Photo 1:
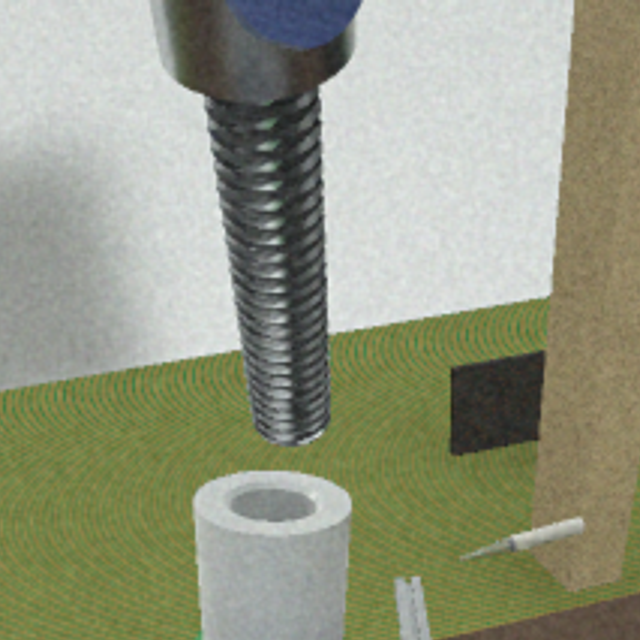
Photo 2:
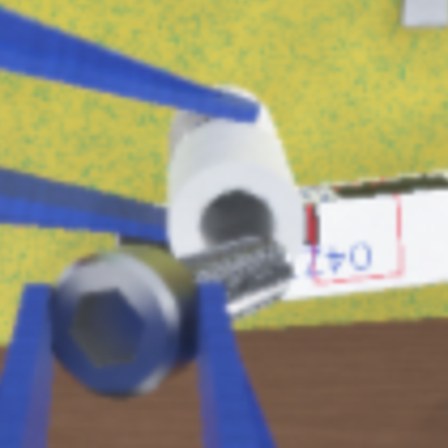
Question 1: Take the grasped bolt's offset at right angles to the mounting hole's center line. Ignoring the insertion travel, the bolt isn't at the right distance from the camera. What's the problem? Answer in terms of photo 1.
It's too far from the camera.
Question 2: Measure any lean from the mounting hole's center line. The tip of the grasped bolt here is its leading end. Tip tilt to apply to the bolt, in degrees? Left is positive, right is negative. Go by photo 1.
+5°
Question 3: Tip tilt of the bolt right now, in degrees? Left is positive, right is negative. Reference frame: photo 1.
-5°
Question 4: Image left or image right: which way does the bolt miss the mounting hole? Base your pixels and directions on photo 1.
Image right
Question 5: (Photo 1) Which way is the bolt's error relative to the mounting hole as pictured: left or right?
Right
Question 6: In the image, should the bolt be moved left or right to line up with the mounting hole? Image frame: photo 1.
Left
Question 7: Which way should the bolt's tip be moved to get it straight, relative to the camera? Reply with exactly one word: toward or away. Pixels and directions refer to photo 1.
toward
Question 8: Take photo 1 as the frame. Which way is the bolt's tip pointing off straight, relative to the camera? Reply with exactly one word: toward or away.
away
